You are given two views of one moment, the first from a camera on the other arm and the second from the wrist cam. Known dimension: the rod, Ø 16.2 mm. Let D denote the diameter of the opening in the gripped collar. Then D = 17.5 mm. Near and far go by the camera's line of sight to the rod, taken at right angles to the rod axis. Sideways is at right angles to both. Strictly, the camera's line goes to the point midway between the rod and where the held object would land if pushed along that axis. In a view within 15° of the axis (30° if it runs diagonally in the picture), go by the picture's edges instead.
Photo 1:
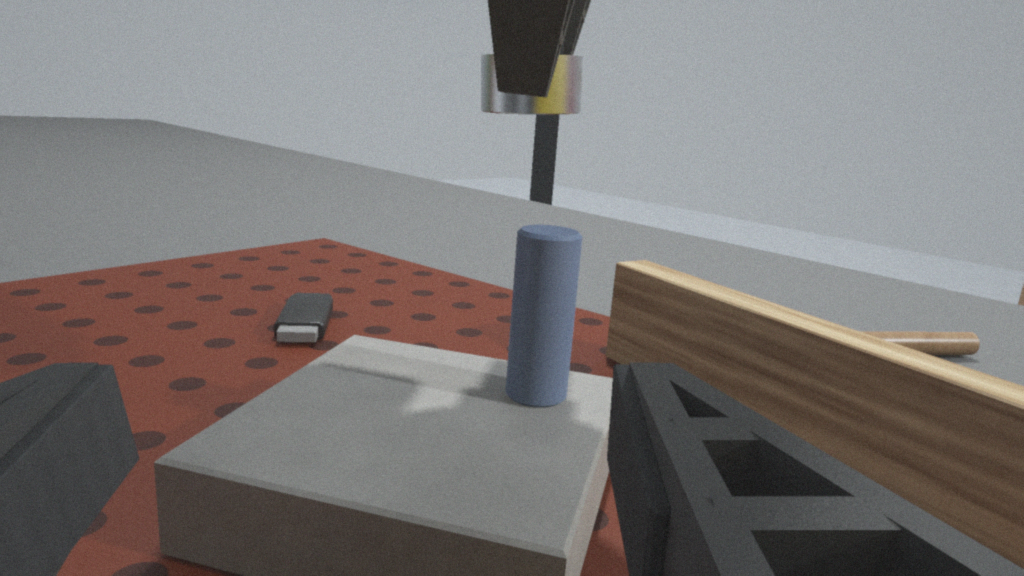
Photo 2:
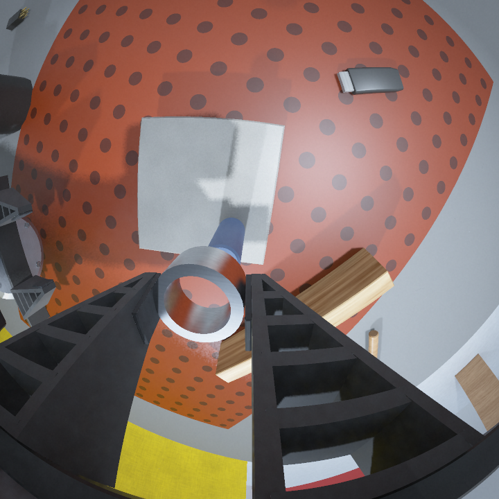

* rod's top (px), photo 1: [550, 230]
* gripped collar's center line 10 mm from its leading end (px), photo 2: [198, 301]
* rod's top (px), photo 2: [220, 263]
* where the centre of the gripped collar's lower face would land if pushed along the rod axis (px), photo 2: [220, 247]

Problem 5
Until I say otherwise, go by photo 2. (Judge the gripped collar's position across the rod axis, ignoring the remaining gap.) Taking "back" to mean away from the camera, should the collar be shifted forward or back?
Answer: back

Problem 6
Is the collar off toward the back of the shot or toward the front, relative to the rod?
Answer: Toward the front

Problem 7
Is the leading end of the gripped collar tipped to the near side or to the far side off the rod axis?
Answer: far side

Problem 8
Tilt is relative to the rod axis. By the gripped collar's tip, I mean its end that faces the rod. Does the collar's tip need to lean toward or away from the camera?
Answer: It needs to lean toward the camera.
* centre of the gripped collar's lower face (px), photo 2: [207, 283]
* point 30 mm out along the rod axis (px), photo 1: [561, 104]
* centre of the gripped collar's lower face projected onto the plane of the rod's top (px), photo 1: [522, 227]

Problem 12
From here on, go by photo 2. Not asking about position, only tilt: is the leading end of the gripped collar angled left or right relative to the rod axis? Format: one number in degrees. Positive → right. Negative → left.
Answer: 3

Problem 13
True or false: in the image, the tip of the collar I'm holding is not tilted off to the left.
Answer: True
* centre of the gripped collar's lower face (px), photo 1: [530, 112]

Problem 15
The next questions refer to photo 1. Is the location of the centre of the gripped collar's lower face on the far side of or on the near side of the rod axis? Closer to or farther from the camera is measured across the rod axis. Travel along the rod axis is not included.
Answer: far side

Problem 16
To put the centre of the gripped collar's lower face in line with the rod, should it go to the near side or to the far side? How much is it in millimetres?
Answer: near side, 1 mm
